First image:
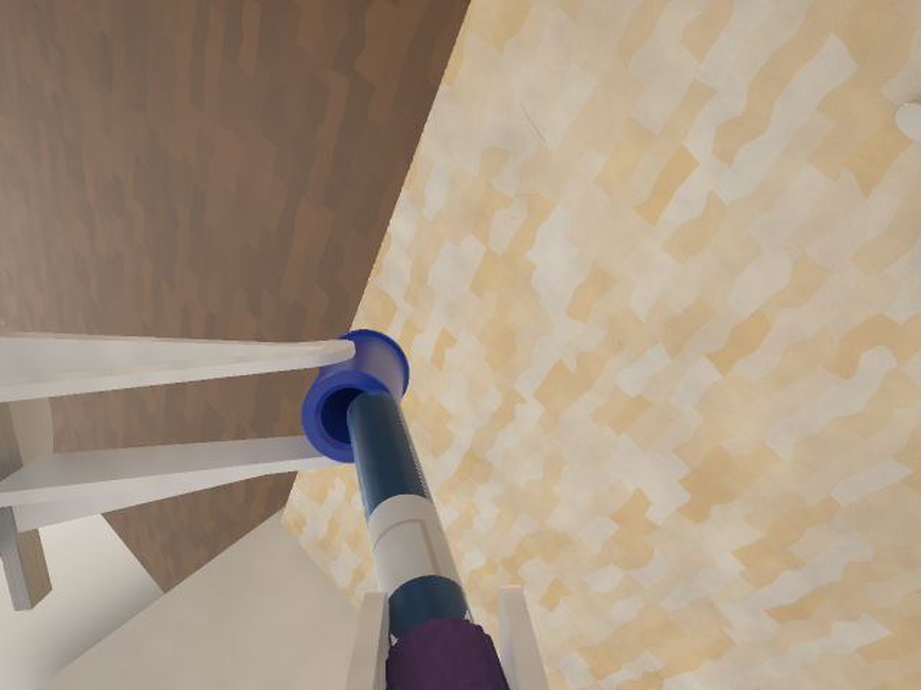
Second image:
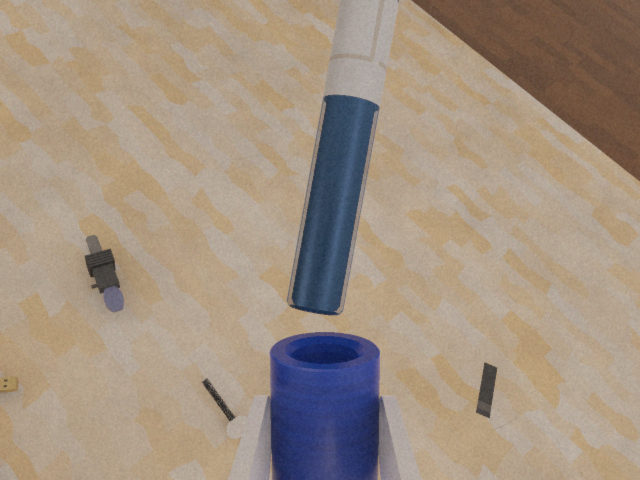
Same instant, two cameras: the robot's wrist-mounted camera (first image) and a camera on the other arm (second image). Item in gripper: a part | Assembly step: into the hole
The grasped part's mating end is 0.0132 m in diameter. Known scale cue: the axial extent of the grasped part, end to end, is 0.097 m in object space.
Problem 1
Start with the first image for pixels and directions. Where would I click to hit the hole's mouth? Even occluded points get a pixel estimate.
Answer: [349, 417]

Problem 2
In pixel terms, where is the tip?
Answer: [374, 413]

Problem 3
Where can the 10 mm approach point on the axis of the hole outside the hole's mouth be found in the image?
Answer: [345, 430]

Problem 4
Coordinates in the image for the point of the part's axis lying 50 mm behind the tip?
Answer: [405, 531]

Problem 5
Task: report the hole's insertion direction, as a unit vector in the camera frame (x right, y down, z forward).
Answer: [-0.04, -0.21, 0.98]

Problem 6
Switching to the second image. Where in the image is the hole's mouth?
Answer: [324, 348]

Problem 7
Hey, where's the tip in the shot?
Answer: [314, 309]

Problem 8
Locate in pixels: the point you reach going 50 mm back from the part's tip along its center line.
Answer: [352, 95]

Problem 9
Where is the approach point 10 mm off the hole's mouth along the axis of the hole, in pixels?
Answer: [324, 304]

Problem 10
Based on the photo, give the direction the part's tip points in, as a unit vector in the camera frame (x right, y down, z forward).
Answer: [-0.18, 0.98, 0.00]

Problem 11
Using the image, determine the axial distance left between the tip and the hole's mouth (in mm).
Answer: 7 mm

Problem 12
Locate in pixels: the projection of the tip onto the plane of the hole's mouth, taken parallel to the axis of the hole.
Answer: [314, 338]

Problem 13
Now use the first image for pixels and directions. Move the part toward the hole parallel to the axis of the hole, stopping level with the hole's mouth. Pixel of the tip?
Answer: [376, 405]

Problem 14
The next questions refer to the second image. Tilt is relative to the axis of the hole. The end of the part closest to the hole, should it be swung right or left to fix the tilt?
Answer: It should be swung right.

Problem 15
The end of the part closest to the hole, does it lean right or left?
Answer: It leans left.

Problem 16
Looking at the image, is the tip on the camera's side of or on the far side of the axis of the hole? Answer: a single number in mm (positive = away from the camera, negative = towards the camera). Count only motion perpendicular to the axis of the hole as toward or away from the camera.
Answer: 7

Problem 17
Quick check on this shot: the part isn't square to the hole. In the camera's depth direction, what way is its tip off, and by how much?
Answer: Toward the camera, 9°

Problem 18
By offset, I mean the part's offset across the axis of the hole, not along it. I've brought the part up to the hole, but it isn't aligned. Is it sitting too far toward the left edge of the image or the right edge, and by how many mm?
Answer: The left edge, 2 mm

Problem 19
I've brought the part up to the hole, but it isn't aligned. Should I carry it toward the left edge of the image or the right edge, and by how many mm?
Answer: The right edge, 2 mm

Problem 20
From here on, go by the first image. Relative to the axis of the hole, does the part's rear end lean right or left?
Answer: right

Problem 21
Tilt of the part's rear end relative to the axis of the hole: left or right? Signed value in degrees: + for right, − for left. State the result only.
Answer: 12
